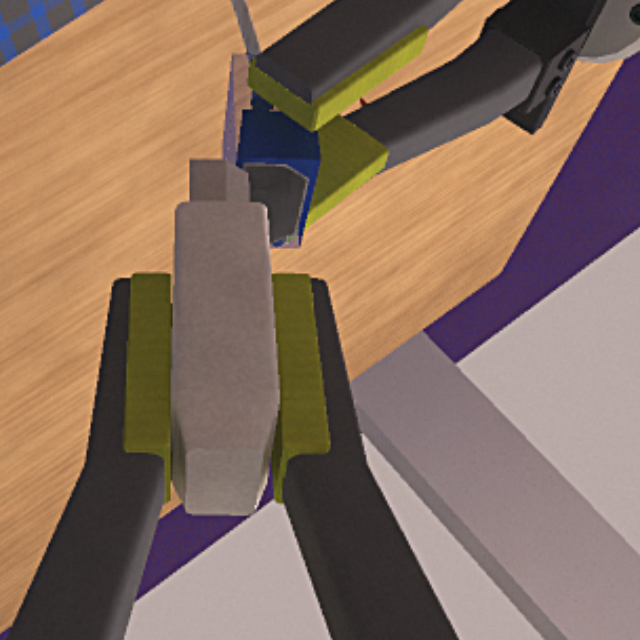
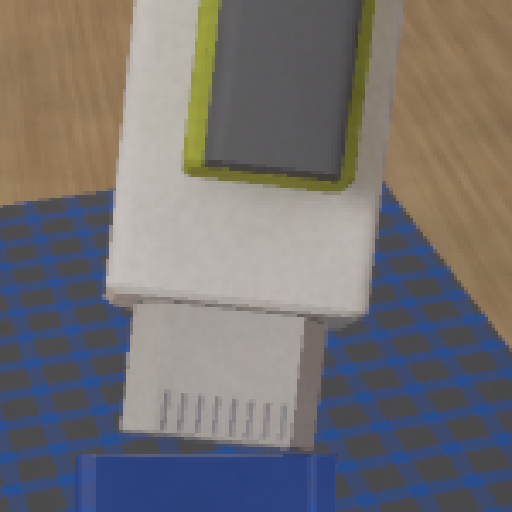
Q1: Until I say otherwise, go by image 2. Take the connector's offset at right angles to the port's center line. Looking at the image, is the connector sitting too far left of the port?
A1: No
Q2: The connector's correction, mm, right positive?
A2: -1 mm
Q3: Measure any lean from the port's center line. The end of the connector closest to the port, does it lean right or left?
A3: It leans left.
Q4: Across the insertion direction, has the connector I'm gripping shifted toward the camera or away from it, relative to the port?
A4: It has shifted away from the camera.
